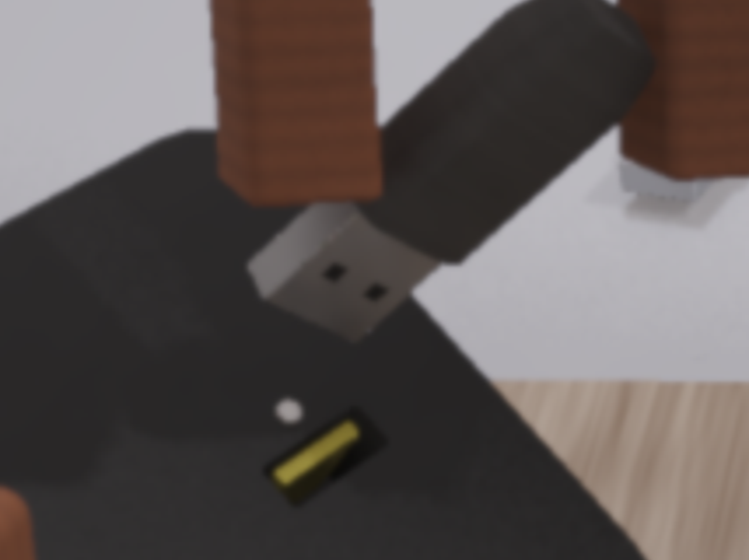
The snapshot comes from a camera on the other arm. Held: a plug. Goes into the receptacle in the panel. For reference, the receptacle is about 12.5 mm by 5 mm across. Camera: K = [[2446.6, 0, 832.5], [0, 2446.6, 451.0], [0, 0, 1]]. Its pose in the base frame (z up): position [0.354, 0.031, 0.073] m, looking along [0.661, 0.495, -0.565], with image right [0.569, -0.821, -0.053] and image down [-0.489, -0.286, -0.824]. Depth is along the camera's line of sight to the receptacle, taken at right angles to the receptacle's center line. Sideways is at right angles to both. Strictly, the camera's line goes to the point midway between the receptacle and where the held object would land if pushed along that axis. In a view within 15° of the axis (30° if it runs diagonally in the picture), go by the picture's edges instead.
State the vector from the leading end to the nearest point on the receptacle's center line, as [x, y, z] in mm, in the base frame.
[0.1, -7.5, -6.1]
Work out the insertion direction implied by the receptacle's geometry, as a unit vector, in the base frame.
[0.00, 0.63, -0.77]
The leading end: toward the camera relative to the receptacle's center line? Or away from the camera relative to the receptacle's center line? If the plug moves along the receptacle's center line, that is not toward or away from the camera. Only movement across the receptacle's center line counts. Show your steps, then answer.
Leading end at [301, 305], receptacle at [326, 455]
Gap along the axis ≈ 13.2 mm
Pushed straight in, it lands at [256, 377]
Its miss has a component of 27.8 px away from the camera
Scale that way ≈ 9.13 px/mm
Offset = 27.8 / 9.13 = 3.0 mm
Final answer: away
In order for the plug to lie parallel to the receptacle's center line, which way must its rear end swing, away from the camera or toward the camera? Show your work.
If it were straight, the plug would be seen about 36° from end-on
It's seen about 68° from end-on
Its rear end leans 68 - 36 = 32° away from the camera, so its leading end points toward the camera
Final answer: toward
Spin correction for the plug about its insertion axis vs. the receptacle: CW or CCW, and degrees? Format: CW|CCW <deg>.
CCW 32
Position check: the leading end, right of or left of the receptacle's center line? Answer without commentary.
left
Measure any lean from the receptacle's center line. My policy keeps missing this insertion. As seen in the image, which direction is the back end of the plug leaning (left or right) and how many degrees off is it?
Right, 13 degrees
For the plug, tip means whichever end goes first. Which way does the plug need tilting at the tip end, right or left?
Right
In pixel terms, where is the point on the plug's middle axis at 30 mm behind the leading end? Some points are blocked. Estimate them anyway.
[547, 81]
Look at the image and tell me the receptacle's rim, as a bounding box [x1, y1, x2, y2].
[259, 403, 391, 510]
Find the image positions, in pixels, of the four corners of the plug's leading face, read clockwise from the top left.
[245, 264], [339, 308], [355, 344], [261, 301]
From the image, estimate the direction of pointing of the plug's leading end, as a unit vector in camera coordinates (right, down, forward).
[-0.75, 0.61, 0.26]
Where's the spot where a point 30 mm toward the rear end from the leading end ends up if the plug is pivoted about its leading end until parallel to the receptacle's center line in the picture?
[422, 112]
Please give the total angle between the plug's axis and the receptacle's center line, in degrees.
34°
